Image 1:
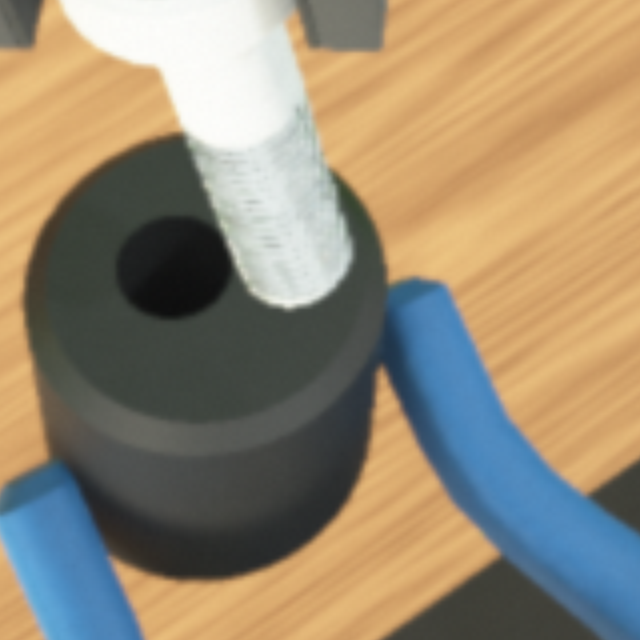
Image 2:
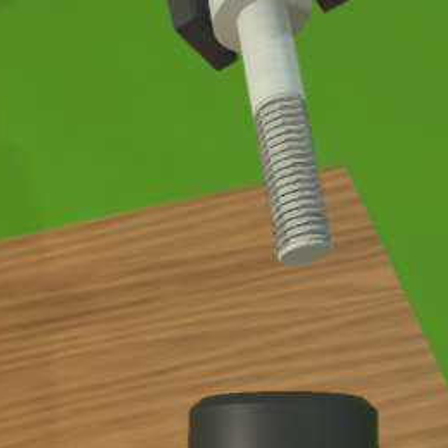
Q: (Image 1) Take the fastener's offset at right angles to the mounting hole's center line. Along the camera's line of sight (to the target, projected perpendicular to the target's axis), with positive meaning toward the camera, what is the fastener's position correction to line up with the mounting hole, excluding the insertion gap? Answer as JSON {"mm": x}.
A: {"mm": -11.7}

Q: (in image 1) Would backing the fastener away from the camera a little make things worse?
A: No

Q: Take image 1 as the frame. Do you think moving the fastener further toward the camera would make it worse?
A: Yes

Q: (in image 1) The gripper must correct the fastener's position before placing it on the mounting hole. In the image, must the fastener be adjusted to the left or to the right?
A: To the left

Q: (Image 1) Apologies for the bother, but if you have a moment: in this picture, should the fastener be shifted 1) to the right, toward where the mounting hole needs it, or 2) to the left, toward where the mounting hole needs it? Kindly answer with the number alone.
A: 2

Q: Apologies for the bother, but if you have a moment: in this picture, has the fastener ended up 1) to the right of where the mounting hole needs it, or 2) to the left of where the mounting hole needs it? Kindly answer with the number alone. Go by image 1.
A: 1

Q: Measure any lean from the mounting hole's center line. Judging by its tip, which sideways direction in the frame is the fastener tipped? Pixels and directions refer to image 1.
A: Right

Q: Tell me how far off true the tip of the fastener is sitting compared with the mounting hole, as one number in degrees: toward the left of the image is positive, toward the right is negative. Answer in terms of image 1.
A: -9.7°
